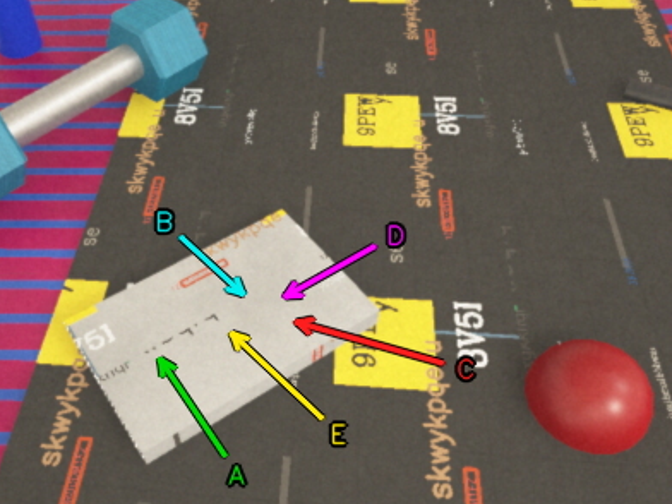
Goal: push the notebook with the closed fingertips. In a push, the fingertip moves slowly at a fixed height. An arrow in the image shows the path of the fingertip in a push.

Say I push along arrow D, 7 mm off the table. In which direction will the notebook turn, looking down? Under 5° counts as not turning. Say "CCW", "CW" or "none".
none
